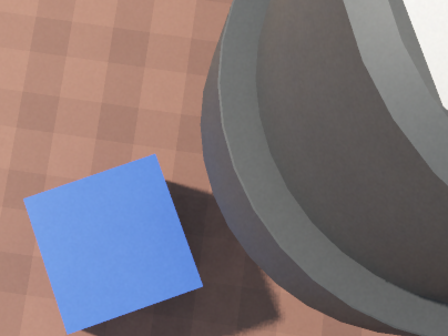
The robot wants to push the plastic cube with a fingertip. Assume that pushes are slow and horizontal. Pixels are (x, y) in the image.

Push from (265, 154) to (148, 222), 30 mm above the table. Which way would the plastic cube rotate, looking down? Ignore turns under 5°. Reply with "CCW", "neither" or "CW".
neither
